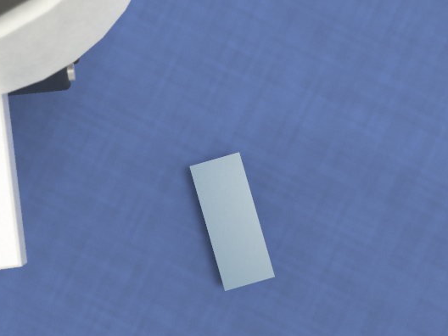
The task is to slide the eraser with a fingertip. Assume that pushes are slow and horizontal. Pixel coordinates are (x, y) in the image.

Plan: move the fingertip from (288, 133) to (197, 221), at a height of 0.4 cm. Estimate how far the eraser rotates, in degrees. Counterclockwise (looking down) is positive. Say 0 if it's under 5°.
66
